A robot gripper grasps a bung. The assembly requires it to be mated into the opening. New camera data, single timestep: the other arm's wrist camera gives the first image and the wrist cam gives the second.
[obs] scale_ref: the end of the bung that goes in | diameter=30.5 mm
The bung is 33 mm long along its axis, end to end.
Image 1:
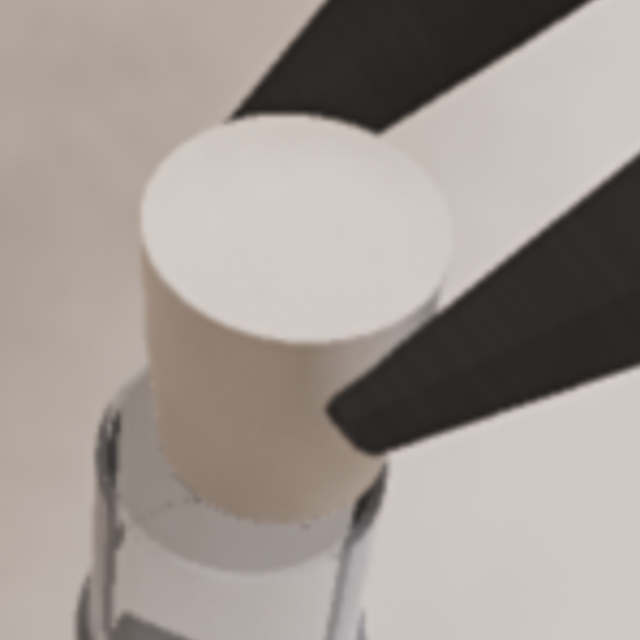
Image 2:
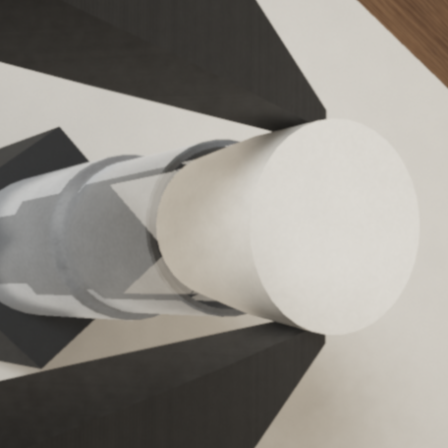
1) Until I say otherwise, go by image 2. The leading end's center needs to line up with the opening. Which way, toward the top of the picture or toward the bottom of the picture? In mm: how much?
1 mm down
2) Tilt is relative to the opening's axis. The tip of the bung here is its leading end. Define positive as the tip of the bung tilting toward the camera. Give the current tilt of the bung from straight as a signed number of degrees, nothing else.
-1.9
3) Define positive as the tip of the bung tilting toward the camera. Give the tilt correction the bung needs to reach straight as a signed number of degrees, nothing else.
1.9
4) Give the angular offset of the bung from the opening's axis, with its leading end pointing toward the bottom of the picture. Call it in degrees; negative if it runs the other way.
-3.5
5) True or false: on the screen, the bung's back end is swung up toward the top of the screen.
False
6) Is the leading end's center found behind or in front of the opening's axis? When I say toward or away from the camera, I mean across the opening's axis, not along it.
in front
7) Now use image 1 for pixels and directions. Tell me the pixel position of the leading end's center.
(273, 427)
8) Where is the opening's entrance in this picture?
(242, 453)
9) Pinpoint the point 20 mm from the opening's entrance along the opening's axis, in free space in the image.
(255, 346)
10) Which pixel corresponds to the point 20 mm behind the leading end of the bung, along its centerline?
(287, 308)
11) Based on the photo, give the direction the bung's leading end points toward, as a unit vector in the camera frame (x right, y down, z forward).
[-0.05, 0.76, 0.64]
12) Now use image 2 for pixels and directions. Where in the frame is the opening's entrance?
(233, 227)
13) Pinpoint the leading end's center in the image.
(226, 225)
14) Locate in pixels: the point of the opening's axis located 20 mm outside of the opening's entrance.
(299, 220)
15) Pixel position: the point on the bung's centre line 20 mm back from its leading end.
(292, 226)
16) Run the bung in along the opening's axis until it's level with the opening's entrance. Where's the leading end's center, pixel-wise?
(216, 226)
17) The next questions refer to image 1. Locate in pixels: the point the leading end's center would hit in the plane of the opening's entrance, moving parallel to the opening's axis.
(270, 444)
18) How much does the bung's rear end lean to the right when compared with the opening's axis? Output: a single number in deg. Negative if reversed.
-0.7
